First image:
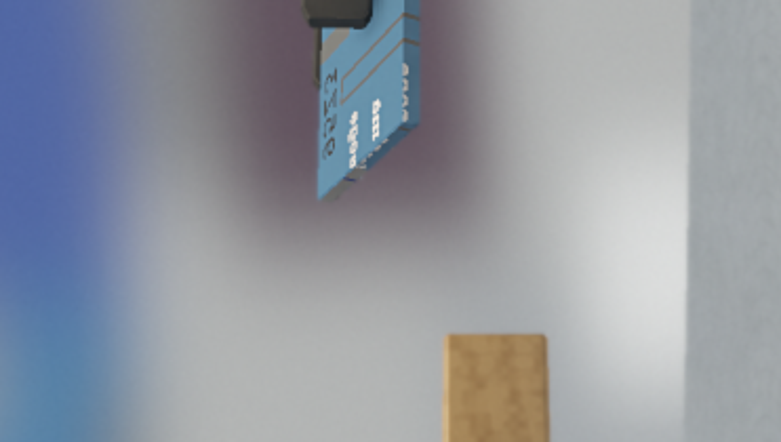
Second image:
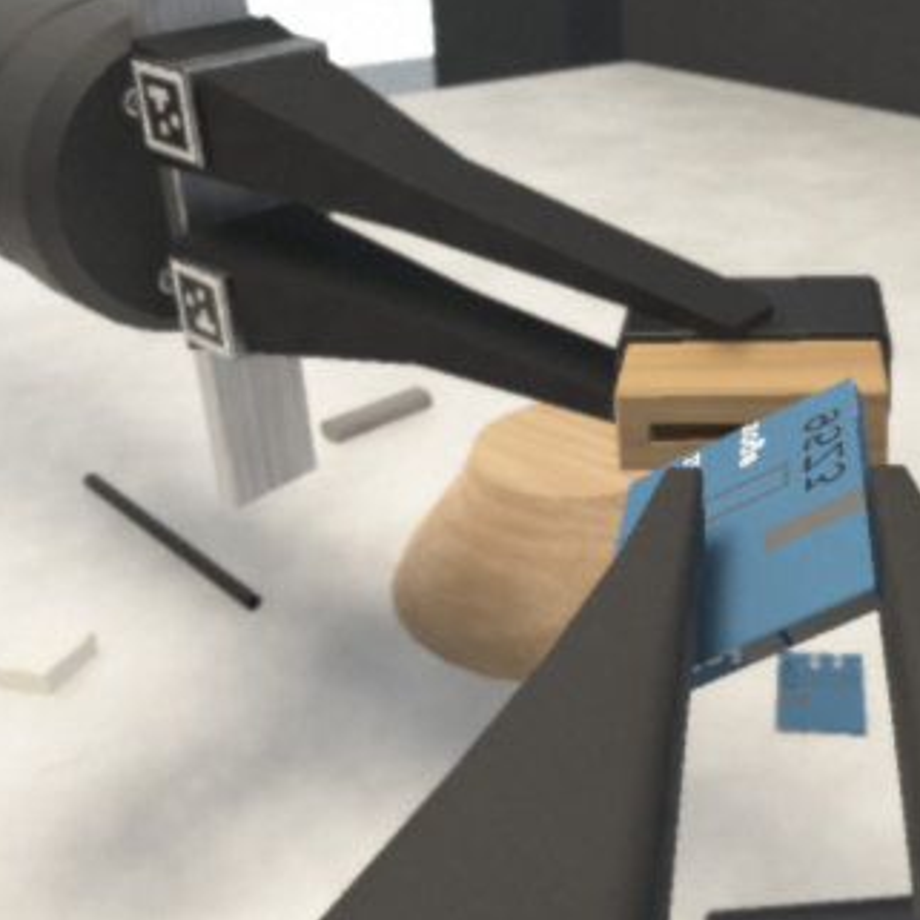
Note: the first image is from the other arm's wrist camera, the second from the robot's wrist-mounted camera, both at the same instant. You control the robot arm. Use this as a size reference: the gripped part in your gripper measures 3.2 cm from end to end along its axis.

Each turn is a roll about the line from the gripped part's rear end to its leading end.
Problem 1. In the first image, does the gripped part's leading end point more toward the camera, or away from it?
Toward
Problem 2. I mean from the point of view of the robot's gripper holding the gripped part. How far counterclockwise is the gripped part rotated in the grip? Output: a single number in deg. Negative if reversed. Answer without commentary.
28
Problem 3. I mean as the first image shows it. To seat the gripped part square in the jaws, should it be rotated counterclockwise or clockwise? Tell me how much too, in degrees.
Counterclockwise, 28 deg
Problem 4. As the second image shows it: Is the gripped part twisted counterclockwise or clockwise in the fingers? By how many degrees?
Counterclockwise, 28 deg
